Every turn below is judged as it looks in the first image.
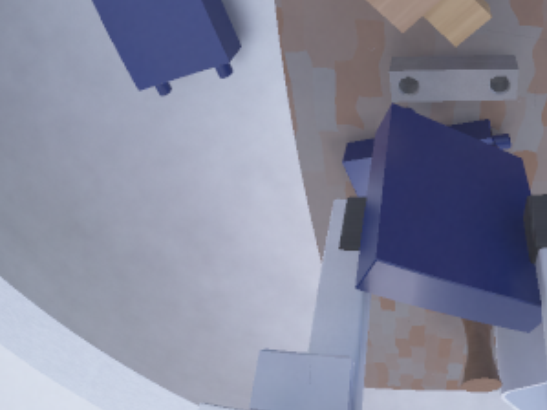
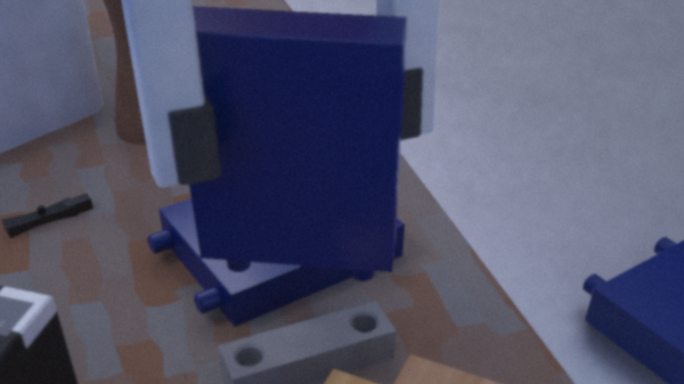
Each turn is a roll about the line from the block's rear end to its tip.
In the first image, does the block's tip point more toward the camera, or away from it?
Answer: away
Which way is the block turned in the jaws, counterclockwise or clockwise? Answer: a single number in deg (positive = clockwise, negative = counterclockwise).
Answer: 30
